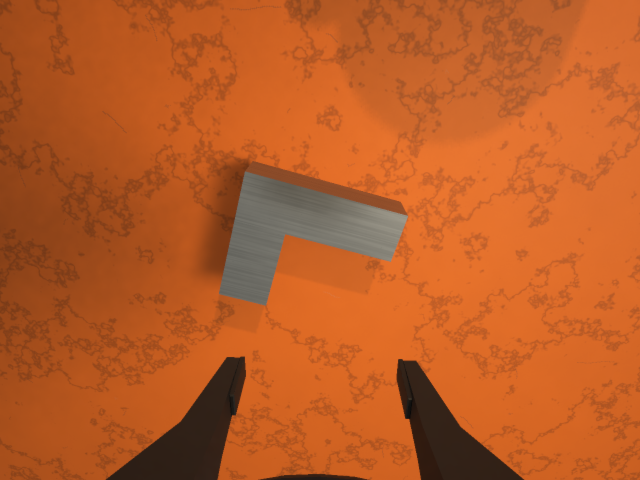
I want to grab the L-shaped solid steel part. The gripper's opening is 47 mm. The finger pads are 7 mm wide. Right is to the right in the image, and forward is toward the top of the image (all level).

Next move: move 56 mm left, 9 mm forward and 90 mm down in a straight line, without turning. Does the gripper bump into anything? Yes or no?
Yes
